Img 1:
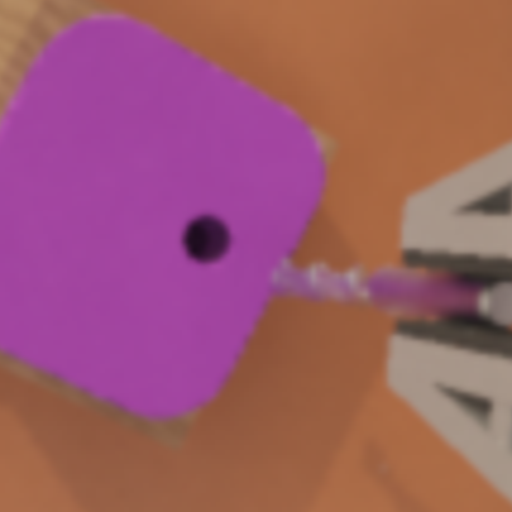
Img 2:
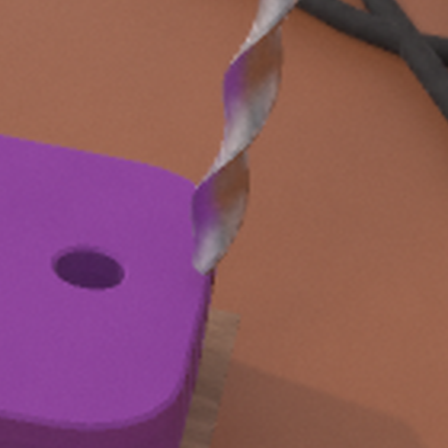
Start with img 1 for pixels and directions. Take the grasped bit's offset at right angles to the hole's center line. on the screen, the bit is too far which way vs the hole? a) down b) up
a
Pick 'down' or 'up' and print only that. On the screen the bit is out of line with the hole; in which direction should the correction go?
up
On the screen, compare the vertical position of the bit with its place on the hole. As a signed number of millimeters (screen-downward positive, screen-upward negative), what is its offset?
+4.3 mm
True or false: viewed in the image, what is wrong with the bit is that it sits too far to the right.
True
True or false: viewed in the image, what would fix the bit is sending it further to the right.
False
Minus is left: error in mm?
8.2 mm
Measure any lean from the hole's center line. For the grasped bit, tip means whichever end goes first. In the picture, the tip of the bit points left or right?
left
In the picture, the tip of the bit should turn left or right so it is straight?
right
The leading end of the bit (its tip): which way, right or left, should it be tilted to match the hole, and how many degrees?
Right, 5°
